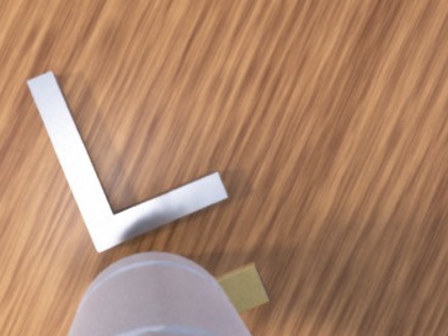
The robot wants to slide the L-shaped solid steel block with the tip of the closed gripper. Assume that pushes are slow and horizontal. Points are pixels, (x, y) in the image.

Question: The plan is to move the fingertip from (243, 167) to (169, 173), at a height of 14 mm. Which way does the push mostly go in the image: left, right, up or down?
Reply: left

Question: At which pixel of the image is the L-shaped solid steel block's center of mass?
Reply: (111, 177)

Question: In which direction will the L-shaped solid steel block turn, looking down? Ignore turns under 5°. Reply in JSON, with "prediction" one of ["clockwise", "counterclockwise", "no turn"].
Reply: {"prediction": "no turn"}
